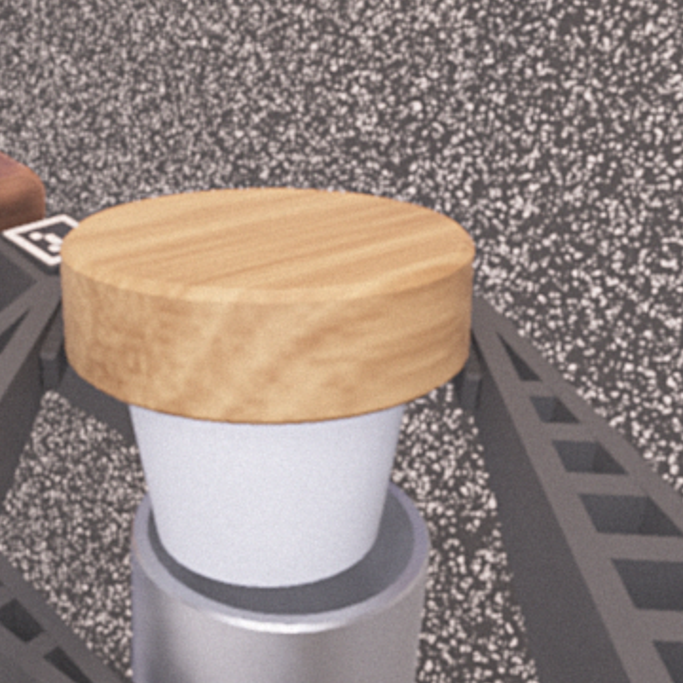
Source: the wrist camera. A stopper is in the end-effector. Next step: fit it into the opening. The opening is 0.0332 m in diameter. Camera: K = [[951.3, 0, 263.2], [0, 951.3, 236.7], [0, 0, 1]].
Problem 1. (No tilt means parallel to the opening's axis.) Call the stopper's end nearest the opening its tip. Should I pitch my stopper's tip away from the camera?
Yes.
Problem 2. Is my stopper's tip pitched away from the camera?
No.
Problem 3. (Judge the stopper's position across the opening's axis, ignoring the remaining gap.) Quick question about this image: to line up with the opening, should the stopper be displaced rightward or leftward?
It should be displaced rightward.
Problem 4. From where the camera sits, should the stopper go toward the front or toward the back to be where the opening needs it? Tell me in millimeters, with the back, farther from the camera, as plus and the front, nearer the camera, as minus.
+1.2 mm
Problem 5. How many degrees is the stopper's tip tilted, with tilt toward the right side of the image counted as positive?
2.9°
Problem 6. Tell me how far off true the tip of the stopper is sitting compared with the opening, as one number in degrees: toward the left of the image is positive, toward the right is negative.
-2.9°
